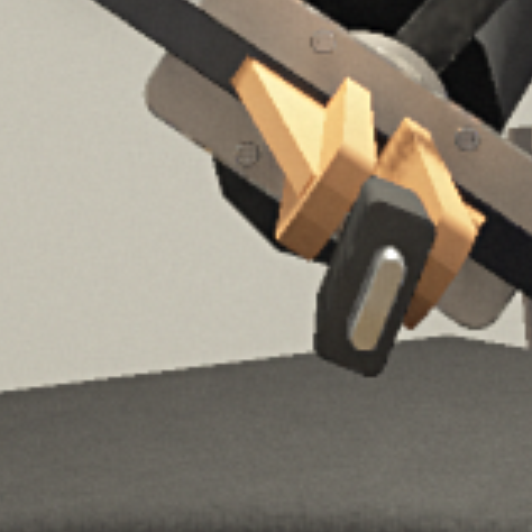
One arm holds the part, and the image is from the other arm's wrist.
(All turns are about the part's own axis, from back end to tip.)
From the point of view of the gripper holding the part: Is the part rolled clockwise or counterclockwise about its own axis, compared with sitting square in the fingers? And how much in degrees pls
clockwise, 12°
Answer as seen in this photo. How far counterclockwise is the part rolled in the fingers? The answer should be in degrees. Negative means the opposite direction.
12
